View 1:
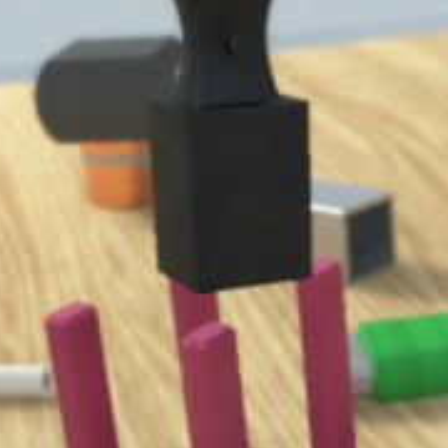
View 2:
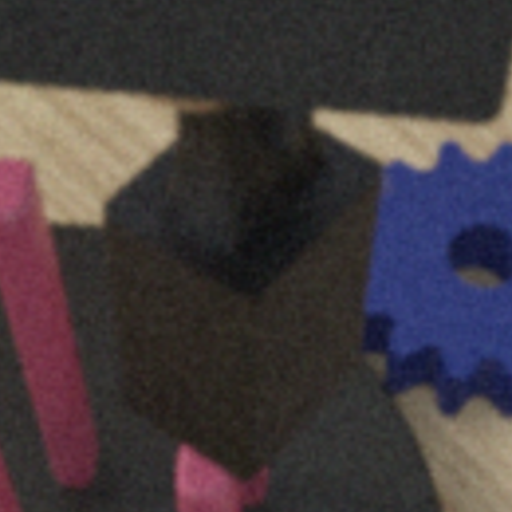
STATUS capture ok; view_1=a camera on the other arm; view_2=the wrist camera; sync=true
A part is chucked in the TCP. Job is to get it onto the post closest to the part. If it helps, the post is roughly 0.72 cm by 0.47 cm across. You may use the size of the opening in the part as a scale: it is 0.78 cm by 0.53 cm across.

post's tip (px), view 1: (207, 331)
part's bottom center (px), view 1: (234, 275)
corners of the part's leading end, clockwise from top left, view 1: (154, 271), (268, 256), (316, 278), (196, 295)
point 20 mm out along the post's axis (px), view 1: (187, 168)
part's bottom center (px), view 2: (241, 384)
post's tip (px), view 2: (207, 456)
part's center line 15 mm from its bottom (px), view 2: (243, 248)
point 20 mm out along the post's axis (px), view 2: (196, 312)
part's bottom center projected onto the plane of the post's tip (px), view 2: (242, 427)
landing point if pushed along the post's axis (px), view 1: (240, 325)

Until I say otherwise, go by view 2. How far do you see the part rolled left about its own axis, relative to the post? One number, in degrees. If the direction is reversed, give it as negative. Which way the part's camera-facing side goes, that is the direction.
31

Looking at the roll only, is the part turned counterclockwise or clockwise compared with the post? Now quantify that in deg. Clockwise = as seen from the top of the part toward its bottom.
31° clockwise

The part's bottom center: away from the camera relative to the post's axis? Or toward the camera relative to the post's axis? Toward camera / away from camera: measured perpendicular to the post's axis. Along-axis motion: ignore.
away

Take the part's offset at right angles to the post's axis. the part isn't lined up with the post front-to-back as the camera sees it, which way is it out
back, away from the camera

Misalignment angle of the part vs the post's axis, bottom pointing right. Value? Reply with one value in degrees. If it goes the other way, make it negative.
-2

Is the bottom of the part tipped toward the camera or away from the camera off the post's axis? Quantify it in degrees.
6° toward

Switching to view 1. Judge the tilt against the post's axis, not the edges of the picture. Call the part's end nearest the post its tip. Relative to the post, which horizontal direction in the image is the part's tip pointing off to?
Left

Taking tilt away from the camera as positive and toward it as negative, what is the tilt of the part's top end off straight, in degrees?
+4°

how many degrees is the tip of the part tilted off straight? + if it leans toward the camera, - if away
+4°
